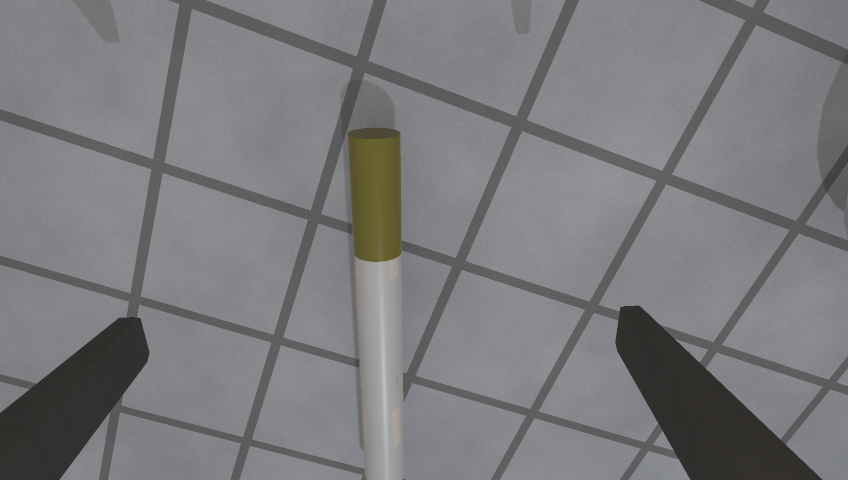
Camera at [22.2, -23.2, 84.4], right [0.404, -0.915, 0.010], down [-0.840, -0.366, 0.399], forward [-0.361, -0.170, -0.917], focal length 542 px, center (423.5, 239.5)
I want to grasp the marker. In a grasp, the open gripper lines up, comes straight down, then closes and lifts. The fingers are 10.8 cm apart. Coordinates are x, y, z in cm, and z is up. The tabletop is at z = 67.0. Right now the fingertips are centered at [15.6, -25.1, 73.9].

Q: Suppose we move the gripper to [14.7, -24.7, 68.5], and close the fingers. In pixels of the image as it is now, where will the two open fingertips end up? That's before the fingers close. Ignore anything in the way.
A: [203, 260] and [536, 253]

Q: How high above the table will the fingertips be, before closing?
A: 1.5 cm

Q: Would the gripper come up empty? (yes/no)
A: yes

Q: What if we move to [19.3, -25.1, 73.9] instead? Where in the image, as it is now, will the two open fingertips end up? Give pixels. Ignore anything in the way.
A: [185, 192] and [715, 181]

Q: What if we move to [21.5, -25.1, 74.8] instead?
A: [194, 102] and [816, 88]

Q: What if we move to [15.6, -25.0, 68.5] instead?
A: [219, 240] and [557, 232]

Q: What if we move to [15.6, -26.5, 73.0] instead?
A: [214, 335] and [652, 325]

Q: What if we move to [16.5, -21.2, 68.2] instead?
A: [108, 166] and [461, 158]

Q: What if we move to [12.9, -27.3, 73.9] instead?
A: [207, 446] and [634, 436]
